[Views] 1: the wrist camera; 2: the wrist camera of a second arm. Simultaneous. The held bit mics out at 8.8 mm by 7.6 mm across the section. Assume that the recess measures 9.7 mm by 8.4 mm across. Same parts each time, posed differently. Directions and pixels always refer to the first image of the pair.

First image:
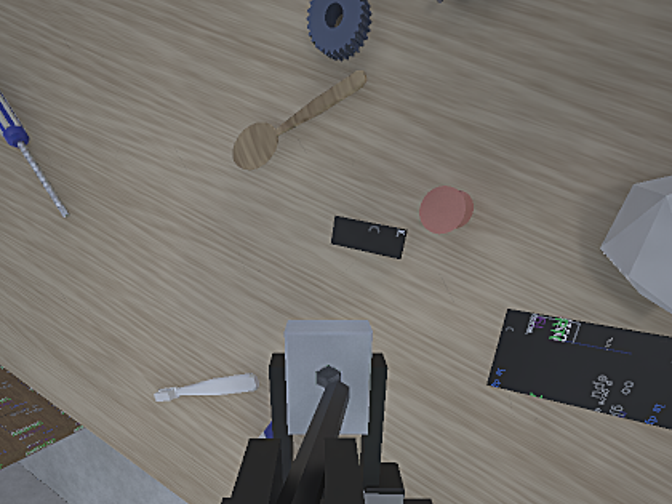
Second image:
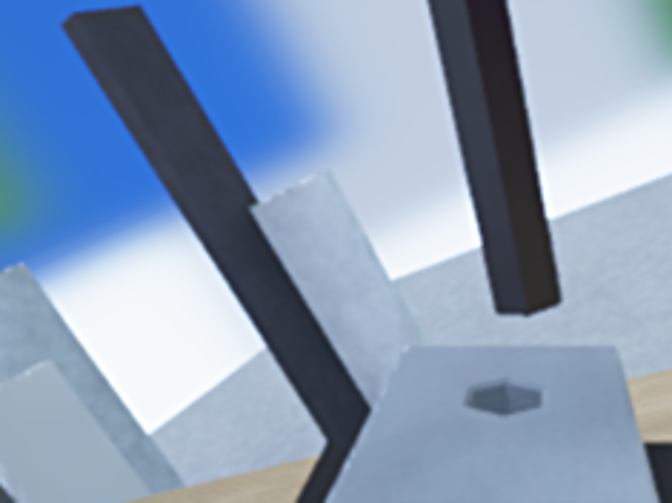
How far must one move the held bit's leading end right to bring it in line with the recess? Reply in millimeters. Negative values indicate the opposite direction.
-2.9
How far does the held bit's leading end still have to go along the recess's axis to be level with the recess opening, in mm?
11.2 mm

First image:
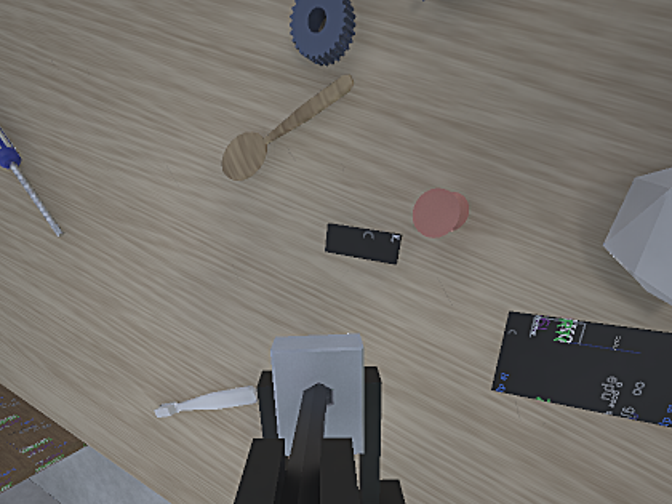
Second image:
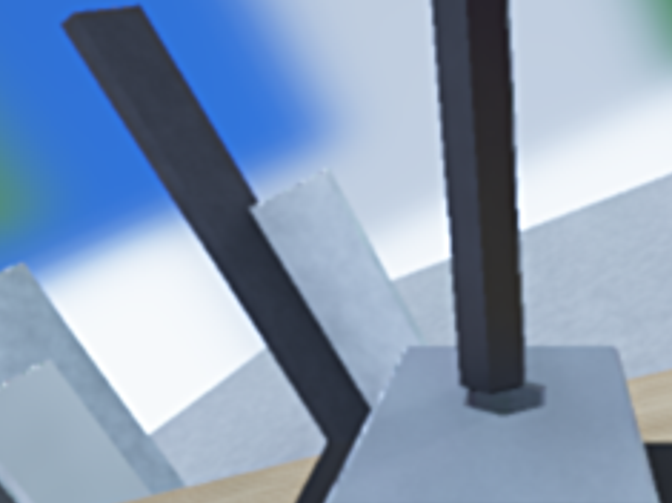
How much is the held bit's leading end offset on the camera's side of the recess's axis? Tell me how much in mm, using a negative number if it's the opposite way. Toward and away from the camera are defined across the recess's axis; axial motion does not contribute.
0.9
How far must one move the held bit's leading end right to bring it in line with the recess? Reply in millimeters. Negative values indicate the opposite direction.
1.5
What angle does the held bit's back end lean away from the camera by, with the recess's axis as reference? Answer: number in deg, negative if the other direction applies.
-2
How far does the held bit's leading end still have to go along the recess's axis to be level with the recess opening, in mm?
1.3 mm
